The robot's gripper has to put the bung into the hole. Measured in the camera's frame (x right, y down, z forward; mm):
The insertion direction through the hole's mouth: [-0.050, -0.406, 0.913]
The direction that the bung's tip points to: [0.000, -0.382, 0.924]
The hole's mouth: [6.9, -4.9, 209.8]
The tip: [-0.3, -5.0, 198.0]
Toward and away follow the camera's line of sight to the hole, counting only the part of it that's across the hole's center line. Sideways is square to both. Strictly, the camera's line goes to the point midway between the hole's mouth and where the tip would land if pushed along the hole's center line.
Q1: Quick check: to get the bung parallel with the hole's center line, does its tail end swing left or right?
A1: right
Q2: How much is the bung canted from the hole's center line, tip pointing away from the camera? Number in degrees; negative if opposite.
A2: 2
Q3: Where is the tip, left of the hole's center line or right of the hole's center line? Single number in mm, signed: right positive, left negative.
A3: -7
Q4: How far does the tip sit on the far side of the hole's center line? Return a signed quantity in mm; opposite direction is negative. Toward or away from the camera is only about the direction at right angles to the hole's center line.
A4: -6
